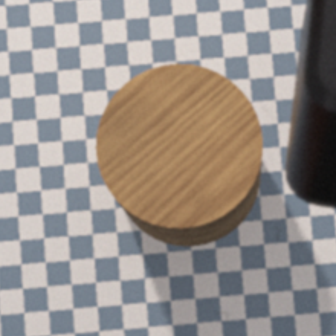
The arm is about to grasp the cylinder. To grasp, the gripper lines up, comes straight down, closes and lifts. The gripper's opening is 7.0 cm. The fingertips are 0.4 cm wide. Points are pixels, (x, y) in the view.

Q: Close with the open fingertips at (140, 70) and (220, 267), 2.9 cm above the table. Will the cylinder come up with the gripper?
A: Yes
